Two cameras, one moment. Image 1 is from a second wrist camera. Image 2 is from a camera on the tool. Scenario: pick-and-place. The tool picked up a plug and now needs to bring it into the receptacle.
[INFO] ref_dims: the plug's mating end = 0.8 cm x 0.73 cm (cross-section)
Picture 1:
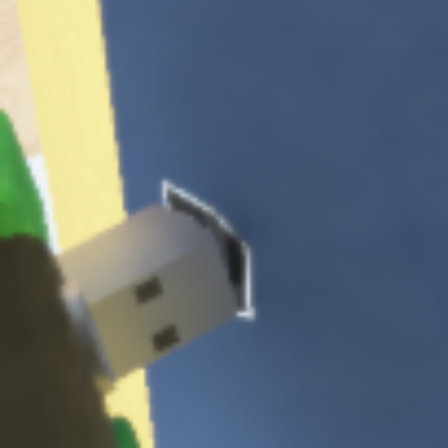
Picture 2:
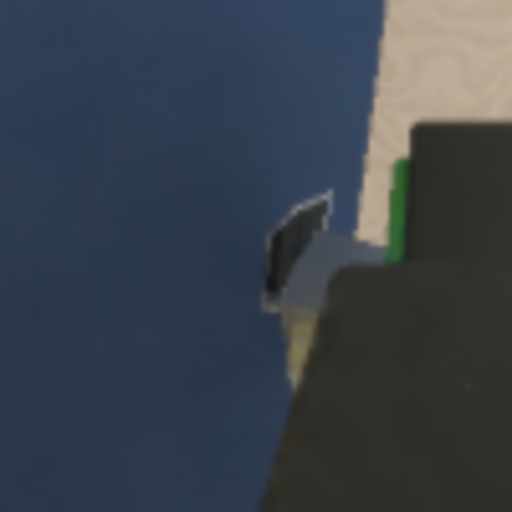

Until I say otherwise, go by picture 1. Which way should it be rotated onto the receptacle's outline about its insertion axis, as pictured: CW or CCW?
CW
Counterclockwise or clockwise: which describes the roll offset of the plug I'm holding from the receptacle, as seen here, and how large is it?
Counterclockwise, 21°.
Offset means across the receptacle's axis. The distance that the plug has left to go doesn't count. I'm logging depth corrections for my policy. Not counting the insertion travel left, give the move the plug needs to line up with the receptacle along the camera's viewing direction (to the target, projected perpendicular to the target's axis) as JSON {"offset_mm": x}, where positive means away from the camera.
{"offset_mm": 3}
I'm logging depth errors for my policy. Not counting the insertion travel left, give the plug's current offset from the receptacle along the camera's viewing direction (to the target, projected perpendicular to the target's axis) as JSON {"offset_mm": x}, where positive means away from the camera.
{"offset_mm": -3}
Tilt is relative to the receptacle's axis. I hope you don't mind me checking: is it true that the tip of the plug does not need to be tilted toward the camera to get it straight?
Yes
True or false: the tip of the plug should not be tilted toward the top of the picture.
False
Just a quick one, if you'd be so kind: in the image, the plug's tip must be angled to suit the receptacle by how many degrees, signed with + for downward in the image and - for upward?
-4°
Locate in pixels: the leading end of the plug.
[202, 263]
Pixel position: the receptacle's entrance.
[207, 256]
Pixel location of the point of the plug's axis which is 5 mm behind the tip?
[139, 297]
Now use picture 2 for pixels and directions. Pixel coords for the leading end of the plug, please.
[301, 296]
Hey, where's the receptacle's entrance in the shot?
[295, 257]
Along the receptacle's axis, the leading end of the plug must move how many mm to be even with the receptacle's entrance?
2 mm
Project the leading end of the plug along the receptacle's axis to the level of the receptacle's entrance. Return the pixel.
[277, 286]
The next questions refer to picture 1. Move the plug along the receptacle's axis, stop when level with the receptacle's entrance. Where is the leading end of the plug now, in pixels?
[227, 247]
